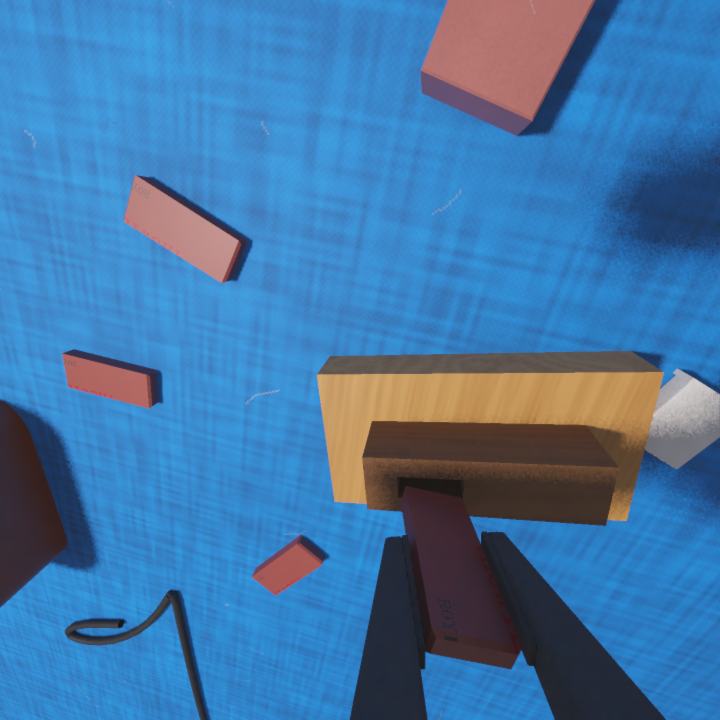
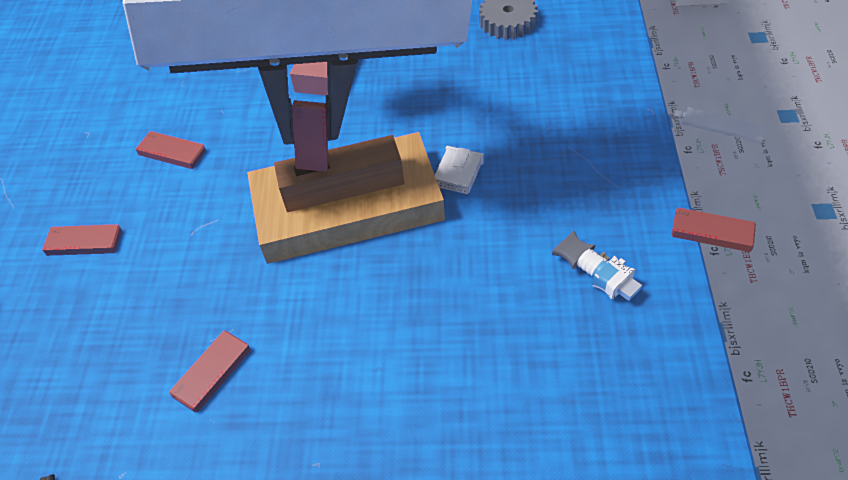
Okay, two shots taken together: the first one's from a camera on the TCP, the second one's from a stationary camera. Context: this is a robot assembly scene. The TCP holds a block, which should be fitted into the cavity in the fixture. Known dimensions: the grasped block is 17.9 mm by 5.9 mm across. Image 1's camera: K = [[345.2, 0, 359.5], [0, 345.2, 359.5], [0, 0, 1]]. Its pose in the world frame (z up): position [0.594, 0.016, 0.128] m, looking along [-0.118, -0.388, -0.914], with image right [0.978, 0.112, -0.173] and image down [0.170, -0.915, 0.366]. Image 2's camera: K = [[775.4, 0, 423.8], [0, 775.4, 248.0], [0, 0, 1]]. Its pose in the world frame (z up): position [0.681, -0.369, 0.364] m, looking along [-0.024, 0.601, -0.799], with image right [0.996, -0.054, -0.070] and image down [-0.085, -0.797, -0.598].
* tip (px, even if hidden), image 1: (430, 497)
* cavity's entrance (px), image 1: (430, 489)
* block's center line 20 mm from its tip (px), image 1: (445, 549)
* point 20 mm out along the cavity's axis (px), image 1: (431, 543)
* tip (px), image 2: (312, 168)
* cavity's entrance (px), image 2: (311, 167)
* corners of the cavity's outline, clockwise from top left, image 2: (293, 166), (327, 158), (330, 168), (295, 176)
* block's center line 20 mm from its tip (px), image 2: (310, 140)
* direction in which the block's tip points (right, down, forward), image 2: [-0.07, 0.70, 0.71]
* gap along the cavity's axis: 1.5 mm
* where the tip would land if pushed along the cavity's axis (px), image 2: (312, 169)
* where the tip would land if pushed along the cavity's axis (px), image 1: (430, 494)
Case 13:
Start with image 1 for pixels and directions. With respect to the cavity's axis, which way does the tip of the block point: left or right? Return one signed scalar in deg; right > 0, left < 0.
-10
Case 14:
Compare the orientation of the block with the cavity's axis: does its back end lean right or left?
right
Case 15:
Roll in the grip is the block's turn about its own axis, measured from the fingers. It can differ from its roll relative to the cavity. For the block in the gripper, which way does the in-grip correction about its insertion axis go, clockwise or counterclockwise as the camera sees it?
counterclockwise
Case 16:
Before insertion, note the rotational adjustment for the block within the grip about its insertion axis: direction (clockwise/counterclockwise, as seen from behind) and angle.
Counterclockwise, 18°
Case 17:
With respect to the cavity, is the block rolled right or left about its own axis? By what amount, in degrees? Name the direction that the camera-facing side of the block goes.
right, 18 degrees
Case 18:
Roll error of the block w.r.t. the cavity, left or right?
right
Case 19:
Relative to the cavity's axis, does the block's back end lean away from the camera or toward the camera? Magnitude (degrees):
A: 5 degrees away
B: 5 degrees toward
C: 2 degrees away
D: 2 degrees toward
B
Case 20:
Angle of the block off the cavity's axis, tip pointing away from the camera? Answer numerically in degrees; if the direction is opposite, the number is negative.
5
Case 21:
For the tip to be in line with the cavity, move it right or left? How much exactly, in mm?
left, 0.1 mm
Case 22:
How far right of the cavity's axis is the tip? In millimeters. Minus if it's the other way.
0.1
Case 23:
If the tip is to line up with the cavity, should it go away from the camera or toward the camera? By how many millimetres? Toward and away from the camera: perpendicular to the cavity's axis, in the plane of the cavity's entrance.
toward, 2.1 mm
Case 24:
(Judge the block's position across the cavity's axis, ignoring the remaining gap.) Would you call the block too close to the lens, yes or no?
No
